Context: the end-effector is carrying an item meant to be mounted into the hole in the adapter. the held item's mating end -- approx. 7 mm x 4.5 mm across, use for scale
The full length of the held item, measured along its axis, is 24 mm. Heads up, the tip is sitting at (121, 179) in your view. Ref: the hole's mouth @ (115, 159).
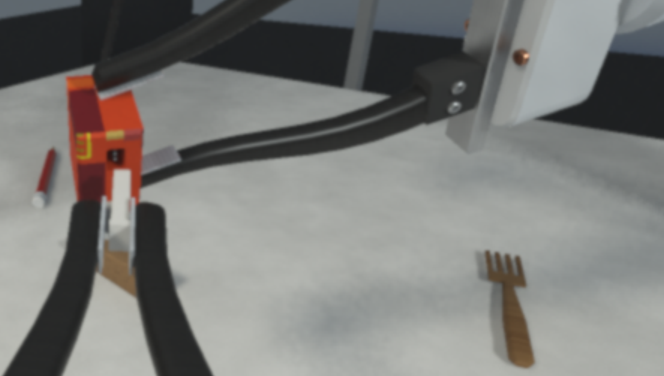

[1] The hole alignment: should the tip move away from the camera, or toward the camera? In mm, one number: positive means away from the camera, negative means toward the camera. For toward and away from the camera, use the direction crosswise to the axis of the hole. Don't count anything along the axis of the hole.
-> -1.5
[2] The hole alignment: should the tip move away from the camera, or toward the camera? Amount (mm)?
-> Toward, 1.5 mm
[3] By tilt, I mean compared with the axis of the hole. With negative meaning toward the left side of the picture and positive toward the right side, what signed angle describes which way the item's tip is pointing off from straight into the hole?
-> +10°
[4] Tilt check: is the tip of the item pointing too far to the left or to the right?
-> right
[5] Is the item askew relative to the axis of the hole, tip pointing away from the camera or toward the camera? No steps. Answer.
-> Away
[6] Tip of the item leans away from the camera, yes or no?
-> Yes
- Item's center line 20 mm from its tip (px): (119, 227)
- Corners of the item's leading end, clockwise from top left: (113, 169), (130, 169), (129, 190), (113, 189)
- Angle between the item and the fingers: 0°
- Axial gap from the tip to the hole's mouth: 7.1 mm
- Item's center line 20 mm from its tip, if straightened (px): (134, 231)
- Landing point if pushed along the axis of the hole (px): (117, 163)
